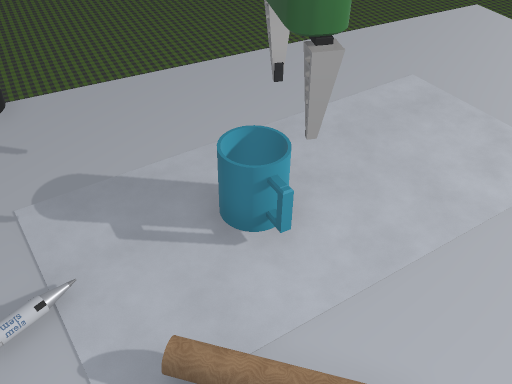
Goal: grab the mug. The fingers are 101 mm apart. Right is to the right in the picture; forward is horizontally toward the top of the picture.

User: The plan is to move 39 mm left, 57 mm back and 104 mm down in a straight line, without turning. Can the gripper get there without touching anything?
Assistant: No.
